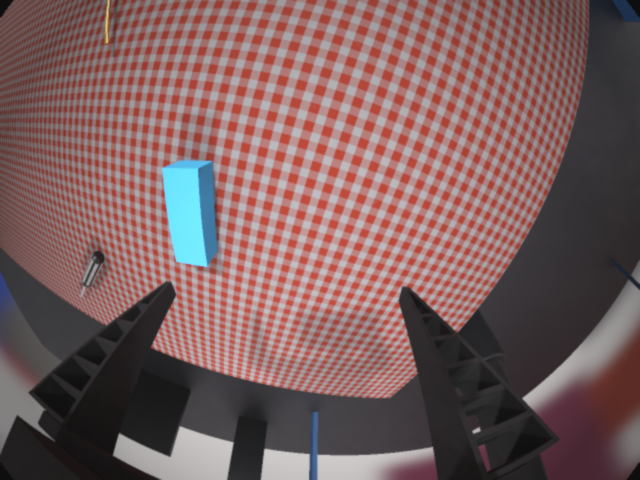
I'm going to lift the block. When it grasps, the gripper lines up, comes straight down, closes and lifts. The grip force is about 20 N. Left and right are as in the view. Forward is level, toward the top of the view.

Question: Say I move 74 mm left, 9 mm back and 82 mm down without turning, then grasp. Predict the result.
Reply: It's held firmly, and lifts cleanly.

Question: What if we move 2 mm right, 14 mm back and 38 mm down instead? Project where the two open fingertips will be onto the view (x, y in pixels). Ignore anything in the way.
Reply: (214, 265) and (380, 266)

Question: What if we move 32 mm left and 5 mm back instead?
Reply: (128, 290) and (317, 305)

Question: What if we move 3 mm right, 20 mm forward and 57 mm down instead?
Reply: (215, 197) and (382, 196)

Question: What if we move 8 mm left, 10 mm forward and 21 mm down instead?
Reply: (174, 243) and (374, 244)
